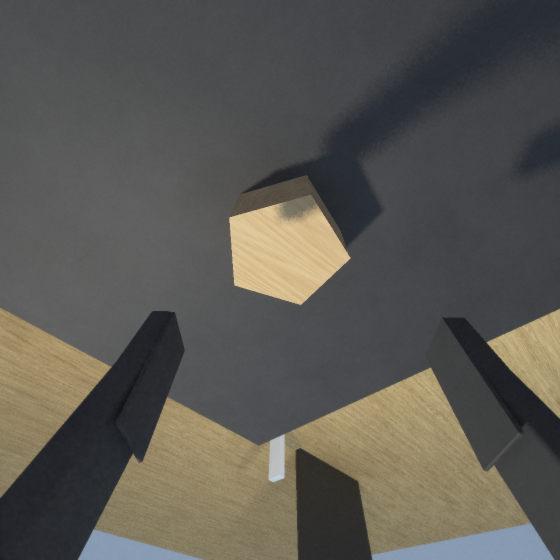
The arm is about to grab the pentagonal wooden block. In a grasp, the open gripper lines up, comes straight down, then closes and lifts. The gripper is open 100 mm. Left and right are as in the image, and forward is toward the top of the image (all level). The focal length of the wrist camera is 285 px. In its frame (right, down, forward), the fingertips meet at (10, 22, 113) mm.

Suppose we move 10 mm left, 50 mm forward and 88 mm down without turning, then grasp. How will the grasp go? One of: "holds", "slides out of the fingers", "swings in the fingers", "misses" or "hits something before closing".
misses

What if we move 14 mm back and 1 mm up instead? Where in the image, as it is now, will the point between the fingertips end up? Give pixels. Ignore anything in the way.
(304, 360)

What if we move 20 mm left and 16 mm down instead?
(258, 308)
